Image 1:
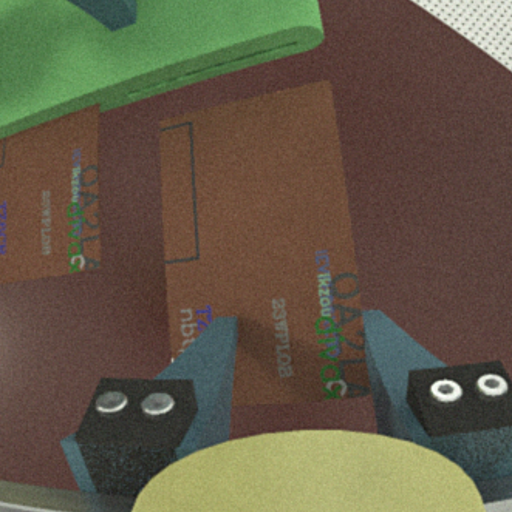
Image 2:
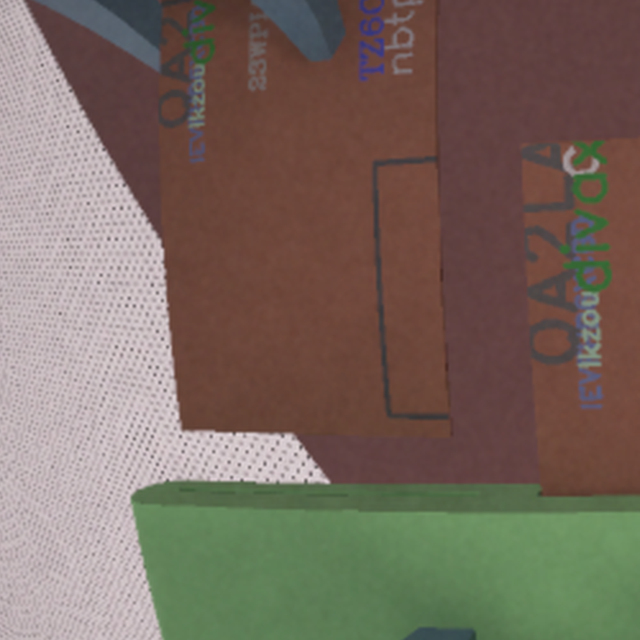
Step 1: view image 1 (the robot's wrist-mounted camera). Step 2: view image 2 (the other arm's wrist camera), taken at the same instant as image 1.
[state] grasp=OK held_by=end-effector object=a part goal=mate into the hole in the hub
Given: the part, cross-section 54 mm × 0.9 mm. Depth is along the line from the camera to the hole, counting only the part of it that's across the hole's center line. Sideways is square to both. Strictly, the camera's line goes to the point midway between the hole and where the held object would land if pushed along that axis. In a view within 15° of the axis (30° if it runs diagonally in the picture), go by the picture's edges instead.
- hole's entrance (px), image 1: [205, 70]
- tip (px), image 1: [240, 100]
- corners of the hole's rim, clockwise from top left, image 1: [127, 93], [291, 43], [293, 46], [130, 95]
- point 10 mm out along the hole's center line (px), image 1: [207, 101]
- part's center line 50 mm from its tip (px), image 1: [255, 270]
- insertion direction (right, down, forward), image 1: [-0.12, -0.95, 0.29]
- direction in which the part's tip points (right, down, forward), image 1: [-0.10, -0.95, 0.28]
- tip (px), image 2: [306, 434]
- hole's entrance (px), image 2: [315, 492]
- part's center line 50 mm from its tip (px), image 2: [287, 137]
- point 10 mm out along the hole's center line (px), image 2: [306, 431]
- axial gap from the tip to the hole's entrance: 7 mm
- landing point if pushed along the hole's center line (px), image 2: [311, 472]
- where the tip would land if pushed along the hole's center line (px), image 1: [238, 80]
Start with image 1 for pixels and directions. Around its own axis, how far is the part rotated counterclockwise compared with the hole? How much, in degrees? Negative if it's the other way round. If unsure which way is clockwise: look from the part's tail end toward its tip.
-1.7
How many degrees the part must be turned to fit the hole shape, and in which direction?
1.7° counterclockwise
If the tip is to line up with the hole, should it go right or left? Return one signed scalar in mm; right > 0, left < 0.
-9
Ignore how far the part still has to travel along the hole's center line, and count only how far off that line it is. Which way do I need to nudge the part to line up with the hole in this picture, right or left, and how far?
Left, 9 mm
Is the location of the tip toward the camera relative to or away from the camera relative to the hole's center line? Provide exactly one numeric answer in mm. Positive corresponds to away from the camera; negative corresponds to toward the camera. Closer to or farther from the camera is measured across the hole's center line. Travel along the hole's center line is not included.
8
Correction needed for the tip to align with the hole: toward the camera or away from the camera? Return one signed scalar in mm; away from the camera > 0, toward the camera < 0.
-8
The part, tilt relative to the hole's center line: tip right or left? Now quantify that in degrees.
right, 0.8°
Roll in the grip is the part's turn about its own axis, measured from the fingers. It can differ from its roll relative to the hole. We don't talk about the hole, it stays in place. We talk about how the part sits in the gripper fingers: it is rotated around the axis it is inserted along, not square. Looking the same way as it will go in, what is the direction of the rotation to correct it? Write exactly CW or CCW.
CW
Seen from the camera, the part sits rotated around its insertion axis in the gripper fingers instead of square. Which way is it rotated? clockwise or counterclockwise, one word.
counterclockwise
